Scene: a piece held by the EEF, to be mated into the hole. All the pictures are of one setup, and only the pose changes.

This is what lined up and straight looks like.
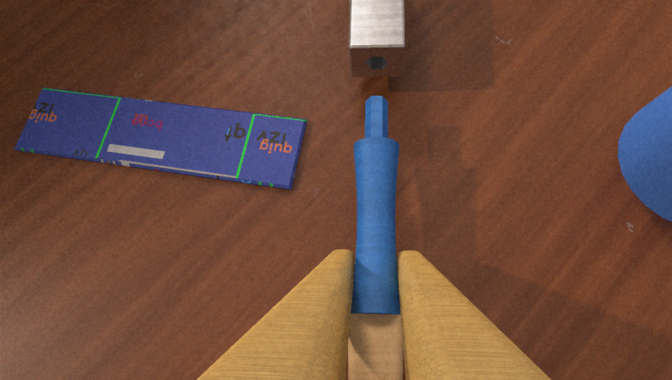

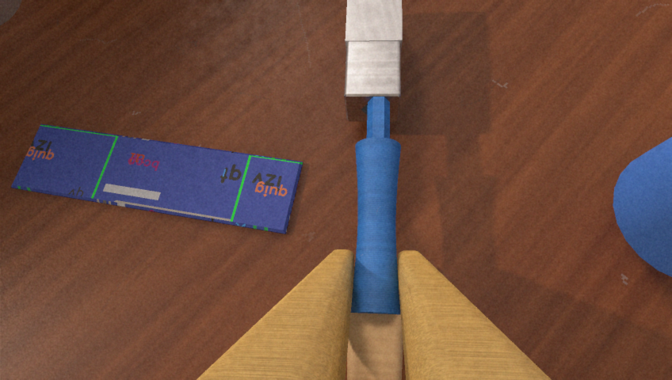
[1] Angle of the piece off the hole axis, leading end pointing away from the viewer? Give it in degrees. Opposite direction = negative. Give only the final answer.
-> 0
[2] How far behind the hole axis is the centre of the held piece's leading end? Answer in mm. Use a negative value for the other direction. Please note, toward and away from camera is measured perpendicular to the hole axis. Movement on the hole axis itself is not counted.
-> -3
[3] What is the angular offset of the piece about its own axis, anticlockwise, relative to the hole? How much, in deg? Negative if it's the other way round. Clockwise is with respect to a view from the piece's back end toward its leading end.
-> 0
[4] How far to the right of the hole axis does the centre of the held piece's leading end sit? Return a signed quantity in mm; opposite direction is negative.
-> 1
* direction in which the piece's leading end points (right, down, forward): [0.05, -0.93, 0.37]

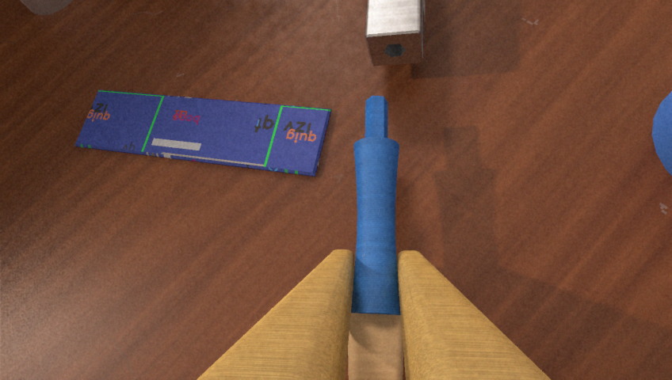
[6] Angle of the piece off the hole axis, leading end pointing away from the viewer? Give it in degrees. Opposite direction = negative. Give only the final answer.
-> 0
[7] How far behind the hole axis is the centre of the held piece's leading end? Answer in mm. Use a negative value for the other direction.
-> -1
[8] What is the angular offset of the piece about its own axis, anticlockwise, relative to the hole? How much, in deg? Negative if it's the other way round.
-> -16
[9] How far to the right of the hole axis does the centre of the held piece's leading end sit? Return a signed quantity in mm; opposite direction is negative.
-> -4
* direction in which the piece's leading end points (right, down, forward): [0.04, -0.93, 0.36]

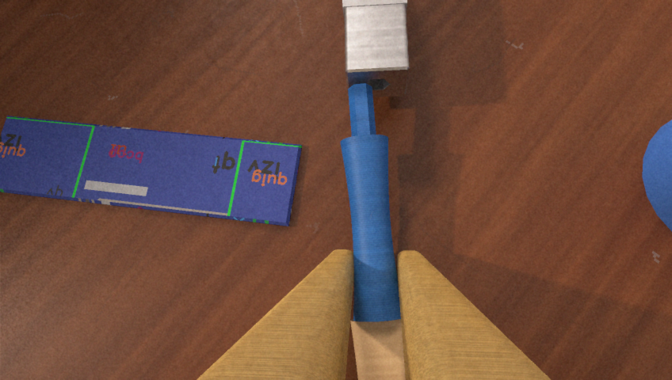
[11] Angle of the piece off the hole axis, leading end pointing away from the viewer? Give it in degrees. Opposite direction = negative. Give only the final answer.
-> -7
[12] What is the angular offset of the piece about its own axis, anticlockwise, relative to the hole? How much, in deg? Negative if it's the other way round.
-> 0
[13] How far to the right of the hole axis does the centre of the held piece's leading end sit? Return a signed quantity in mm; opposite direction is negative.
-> -3
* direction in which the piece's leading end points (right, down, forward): [-0.07, -0.99, 0.15]
